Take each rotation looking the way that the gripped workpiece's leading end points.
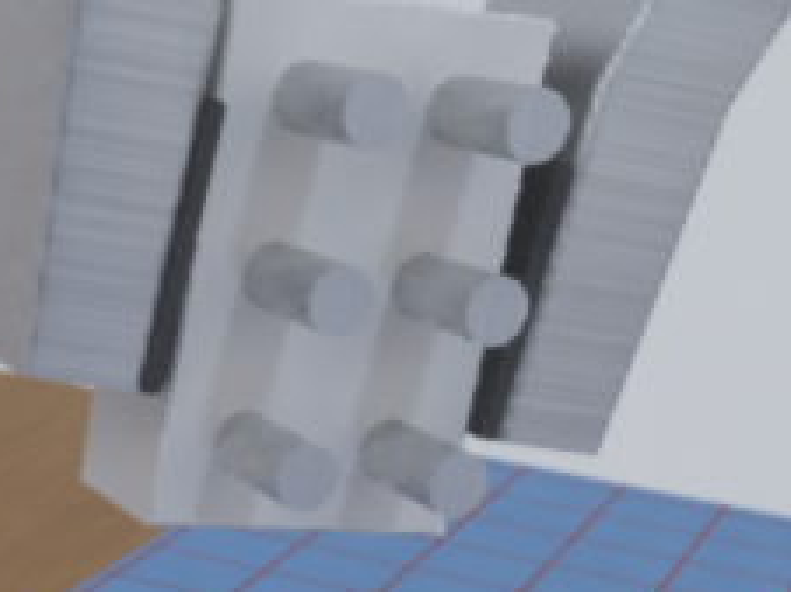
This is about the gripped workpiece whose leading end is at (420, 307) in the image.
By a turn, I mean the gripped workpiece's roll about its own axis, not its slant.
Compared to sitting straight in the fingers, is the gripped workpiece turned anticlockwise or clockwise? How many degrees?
Clockwise, 4°
